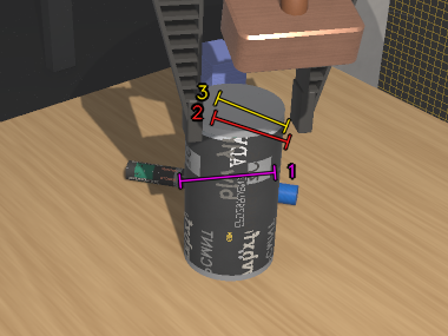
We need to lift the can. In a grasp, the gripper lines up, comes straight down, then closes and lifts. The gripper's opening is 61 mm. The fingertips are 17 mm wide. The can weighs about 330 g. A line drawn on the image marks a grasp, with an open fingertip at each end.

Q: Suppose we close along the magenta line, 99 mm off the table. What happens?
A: The fingers miss it, and close on air.
